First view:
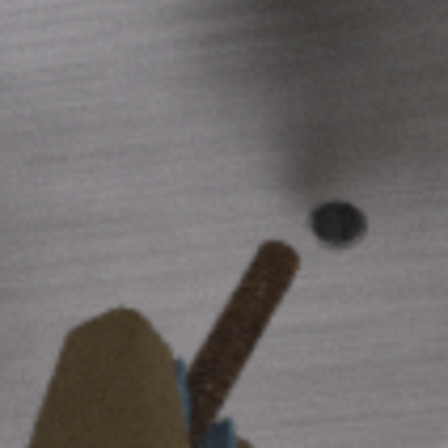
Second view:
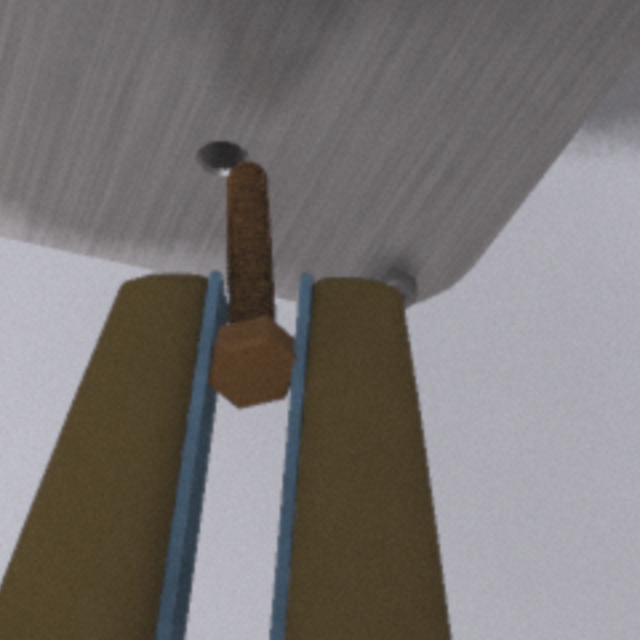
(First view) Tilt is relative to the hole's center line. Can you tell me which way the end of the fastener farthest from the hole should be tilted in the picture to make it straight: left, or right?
Right
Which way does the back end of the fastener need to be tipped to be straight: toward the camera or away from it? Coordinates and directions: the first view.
The back end needs to be tipped toward the camera.
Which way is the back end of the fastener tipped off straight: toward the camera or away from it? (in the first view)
The back end is tipped away from the camera.
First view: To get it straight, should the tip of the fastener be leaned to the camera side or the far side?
Lean it 3.4° to the far side.
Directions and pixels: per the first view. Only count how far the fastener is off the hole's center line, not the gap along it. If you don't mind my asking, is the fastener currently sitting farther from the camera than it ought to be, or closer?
closer
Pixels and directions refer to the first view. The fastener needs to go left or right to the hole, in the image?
Right
